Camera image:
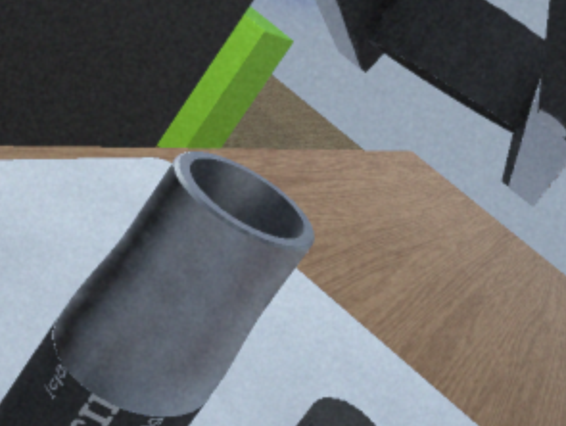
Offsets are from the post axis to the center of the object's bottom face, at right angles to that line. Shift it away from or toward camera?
Away
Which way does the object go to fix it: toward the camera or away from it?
Away from the camera, 6.5 mm.
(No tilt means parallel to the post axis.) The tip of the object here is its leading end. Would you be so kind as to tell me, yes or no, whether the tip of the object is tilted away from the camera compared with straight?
No
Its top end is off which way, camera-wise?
Away from the camera.
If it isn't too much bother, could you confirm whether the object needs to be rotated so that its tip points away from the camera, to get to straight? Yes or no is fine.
Yes
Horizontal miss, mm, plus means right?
20.1 mm
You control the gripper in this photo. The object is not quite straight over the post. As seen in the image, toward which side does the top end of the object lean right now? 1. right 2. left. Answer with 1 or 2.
2
